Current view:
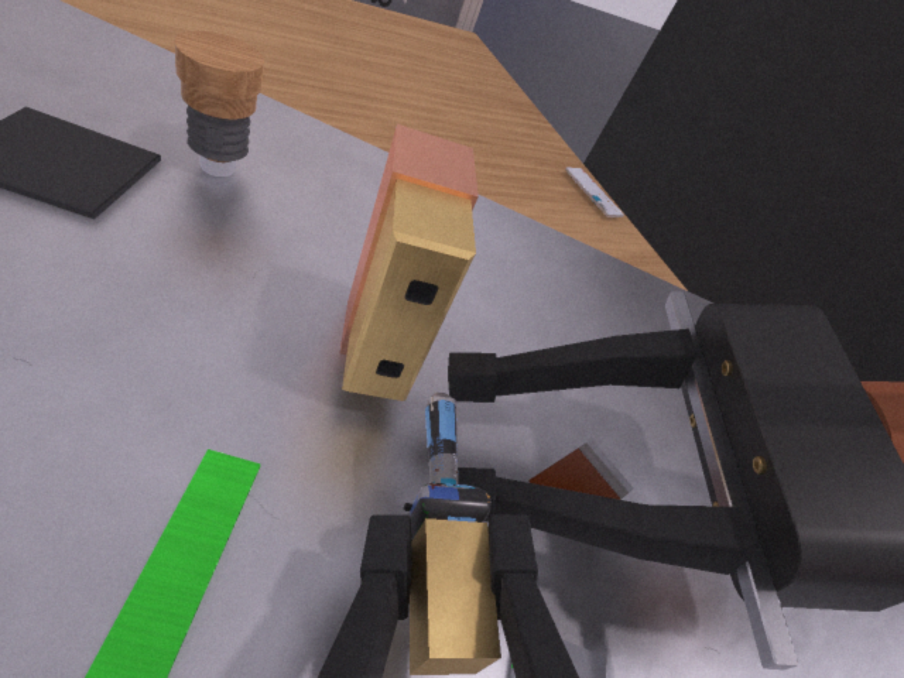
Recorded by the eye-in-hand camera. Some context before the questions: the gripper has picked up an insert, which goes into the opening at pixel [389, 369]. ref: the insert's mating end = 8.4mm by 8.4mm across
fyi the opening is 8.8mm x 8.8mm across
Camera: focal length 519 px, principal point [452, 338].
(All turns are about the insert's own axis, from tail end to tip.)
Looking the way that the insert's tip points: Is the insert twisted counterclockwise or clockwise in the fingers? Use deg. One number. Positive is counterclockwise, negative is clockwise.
-16.9
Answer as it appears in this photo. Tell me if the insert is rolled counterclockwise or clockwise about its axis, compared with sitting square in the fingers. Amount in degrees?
16.9 degrees clockwise
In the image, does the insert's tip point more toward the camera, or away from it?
Away
